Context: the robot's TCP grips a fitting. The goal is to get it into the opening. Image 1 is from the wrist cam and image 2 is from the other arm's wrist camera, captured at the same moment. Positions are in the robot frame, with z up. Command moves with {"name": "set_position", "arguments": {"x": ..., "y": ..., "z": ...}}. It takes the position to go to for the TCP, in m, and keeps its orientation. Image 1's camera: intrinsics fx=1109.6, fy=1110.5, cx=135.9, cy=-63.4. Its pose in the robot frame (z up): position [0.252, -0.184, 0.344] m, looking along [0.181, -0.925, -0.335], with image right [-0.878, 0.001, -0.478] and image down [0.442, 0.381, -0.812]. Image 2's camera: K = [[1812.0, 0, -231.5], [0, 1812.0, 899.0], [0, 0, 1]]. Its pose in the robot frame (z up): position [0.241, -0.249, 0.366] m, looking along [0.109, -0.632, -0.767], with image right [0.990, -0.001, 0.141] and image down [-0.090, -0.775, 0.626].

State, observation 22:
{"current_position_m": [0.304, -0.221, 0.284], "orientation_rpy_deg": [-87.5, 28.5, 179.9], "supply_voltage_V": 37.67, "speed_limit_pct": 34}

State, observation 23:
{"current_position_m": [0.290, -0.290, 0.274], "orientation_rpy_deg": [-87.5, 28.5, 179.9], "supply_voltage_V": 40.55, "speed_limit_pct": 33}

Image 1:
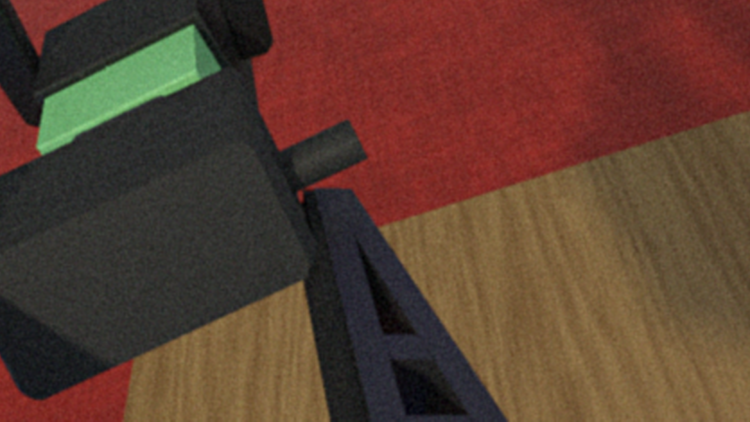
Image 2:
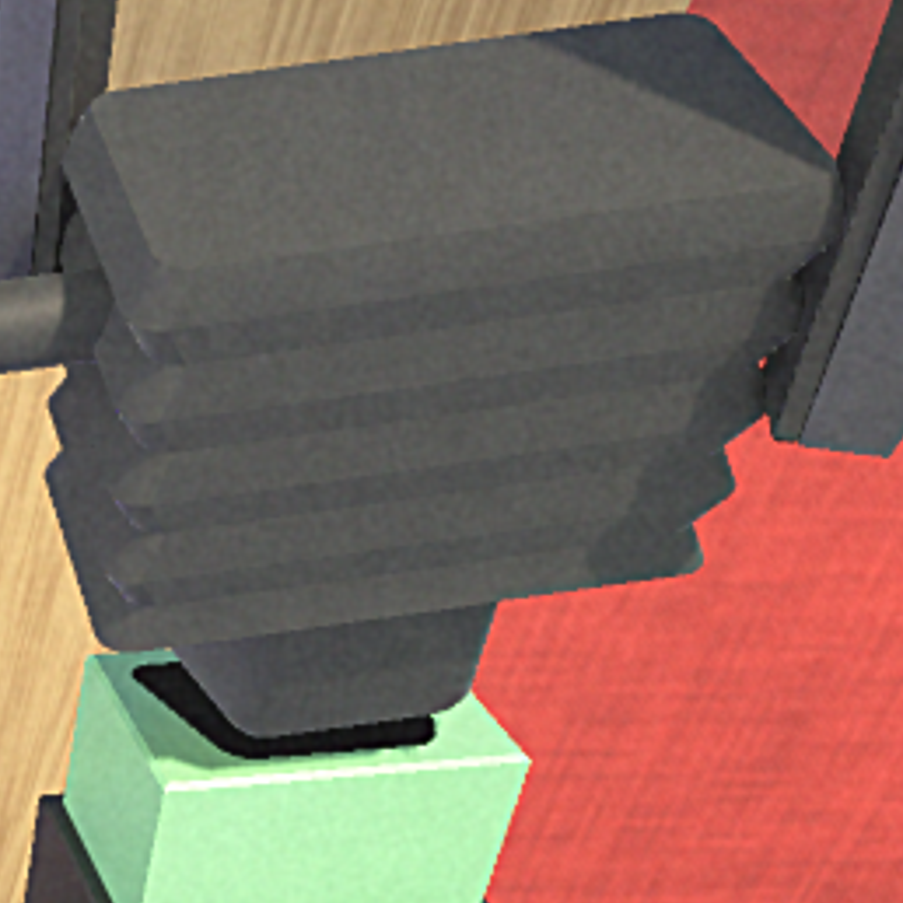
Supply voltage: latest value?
40.55 V

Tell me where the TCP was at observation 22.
[0.304, -0.221, 0.284]

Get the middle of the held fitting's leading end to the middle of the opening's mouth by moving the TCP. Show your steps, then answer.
Now at [0.290, -0.290, 0.274]
Move by [0.001, -0.006, -0.005]
x: 0.290 + 0.001 = 0.291
y: -0.290 - 0.006 = -0.296
z: 0.274 - 0.005 = 0.269
Answer: {"name": "set_position", "arguments": {"x": 0.291, "y": -0.296, "z": 0.269}}
